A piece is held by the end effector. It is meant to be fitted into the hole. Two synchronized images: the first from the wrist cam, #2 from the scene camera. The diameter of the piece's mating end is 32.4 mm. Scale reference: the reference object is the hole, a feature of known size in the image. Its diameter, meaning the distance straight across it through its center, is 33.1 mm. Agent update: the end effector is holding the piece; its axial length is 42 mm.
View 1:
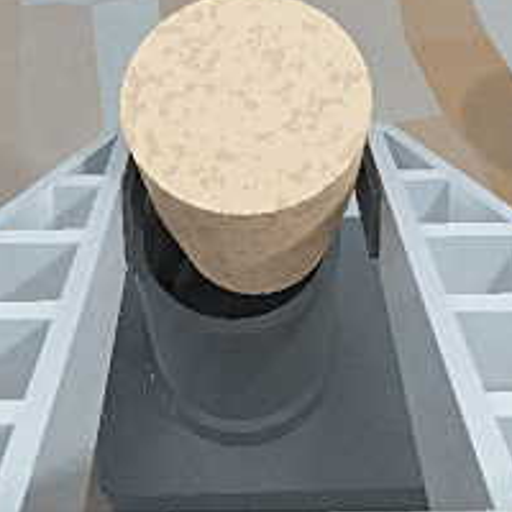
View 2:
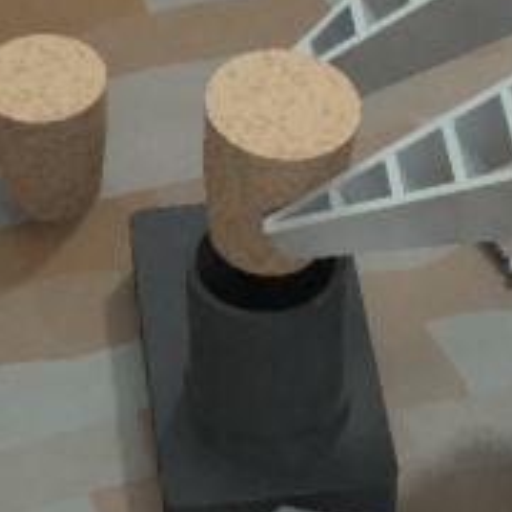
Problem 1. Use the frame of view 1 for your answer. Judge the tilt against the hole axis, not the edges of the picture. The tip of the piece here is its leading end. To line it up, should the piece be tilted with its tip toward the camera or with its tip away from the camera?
Tilt it 5.4° with its tip toward the camera.
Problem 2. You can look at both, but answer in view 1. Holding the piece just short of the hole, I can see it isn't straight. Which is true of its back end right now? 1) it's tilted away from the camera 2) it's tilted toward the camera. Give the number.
2
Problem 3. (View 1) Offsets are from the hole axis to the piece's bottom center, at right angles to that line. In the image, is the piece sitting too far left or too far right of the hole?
Right
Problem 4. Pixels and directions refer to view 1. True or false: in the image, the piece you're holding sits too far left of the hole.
False
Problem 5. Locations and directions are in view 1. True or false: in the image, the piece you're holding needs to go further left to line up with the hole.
True
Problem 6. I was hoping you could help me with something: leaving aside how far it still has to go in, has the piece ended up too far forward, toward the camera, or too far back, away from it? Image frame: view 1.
forward
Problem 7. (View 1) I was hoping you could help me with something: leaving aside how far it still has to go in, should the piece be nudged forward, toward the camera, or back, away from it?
back
